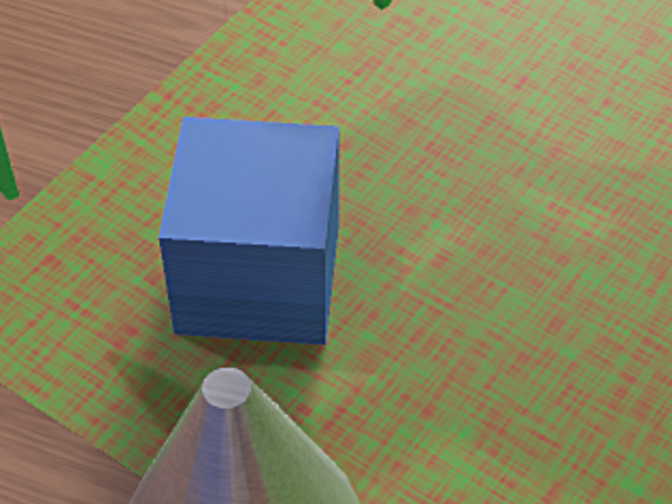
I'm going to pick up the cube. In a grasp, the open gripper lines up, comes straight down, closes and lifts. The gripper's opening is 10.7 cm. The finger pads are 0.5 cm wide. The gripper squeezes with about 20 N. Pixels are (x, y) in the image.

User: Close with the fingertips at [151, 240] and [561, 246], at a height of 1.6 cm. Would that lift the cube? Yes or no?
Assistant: Yes
